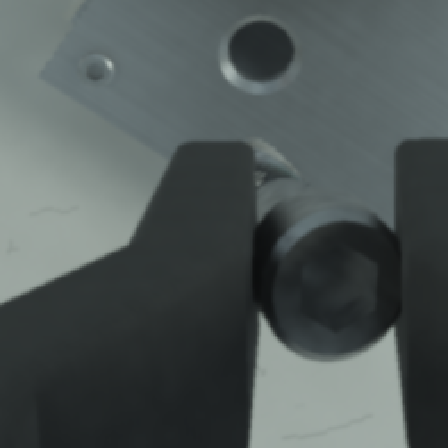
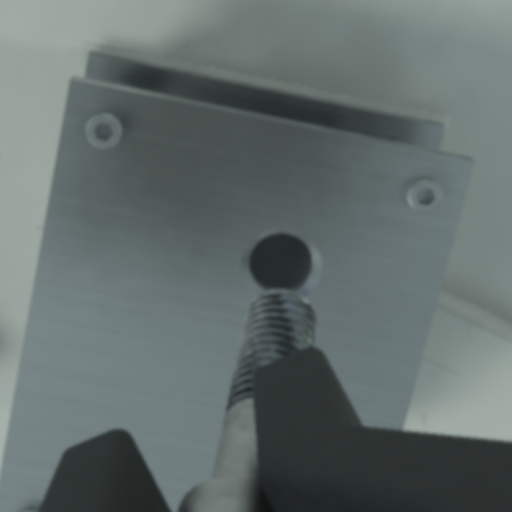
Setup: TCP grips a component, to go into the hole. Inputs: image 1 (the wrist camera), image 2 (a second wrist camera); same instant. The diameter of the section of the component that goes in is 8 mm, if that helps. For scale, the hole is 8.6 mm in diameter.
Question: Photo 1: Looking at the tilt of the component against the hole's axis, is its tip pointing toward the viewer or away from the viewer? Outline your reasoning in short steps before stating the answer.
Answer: Tip at [246, 173]
30 mm back along its center line: [320, 265]
If it were straight, that would be at [224, 346]
The difference has a component of 78.2 px toward the viewer
At about 10.58 px/mm, that's 78.2 / 10.58 = 7.4 mm
Its rear end leans asin(7.4 / 30) = 14° that way, so its tip points away from the viewer
Answer: Away
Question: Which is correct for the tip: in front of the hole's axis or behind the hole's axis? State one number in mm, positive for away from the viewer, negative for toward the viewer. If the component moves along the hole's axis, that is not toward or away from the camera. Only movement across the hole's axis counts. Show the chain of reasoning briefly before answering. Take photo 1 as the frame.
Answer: Photo 1: tip at [246, 173], hole at [260, 55]
Photo 2: tip at [282, 315], hole at [281, 266]
Let g be the gap along the axis, d the offset away from photo 1's camera, and s the offset to the right in photo 1
s ≈ 0.1 mm
In photo 1 it looks 12.7 mm out along the axis: 0.38 g + 0.92 d = 12.7
In photo 2 it looks 5.3 mm out along the axis: 0.35 g - 0.93 d + 0.13 s = 5.3
Solving: g = 24.7 mm, d = 3.6 mm
Answer: 3.6
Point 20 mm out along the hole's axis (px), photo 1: [251, 123]
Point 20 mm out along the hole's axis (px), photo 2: [289, 327]
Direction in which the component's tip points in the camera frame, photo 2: [0.15, -0.52, 0.84]
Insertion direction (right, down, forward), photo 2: [-0.01, -0.23, 0.97]
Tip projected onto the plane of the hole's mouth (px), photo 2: [272, 242]
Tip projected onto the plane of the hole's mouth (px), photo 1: [258, 81]
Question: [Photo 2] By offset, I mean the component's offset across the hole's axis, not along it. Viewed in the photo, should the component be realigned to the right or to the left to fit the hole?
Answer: Right
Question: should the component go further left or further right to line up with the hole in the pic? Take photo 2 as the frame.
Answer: further right
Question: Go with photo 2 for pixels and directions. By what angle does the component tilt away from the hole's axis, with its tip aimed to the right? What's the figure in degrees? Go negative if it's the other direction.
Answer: 11
